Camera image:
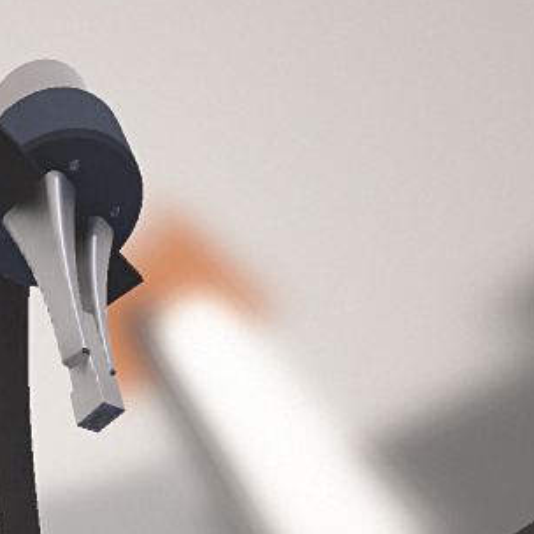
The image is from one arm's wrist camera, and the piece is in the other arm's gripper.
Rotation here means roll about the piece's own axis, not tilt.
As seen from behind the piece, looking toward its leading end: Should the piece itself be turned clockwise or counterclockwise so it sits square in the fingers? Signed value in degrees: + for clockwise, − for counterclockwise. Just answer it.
-16
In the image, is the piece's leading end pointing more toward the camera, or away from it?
Toward
